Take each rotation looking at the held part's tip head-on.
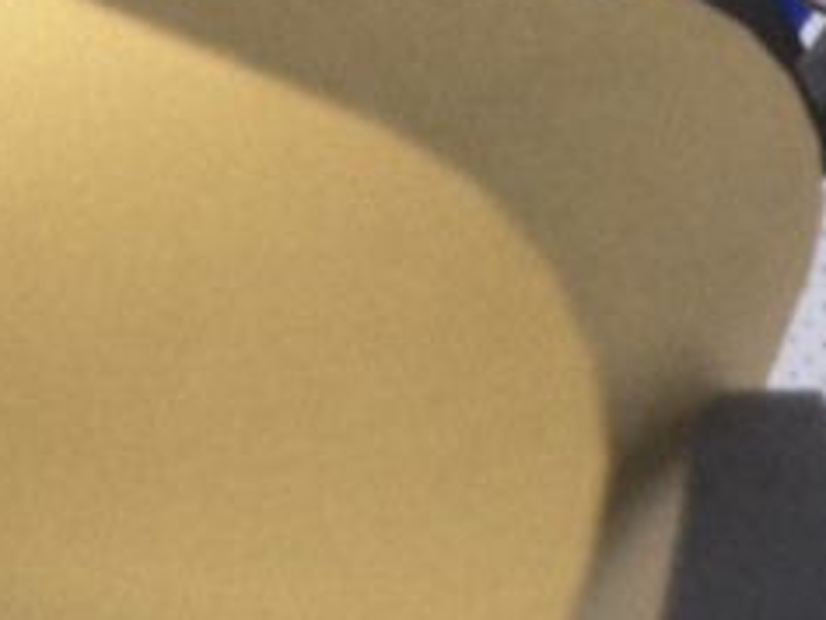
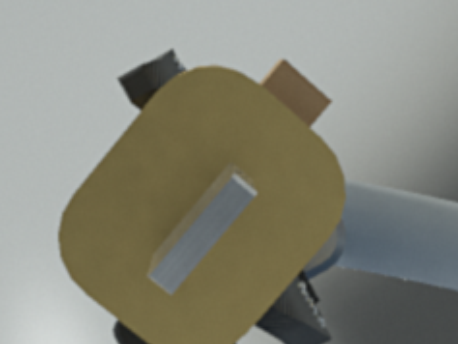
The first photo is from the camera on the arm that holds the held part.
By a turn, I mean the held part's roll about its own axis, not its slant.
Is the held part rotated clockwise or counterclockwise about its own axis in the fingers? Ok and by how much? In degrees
counterclockwise, 21 deg
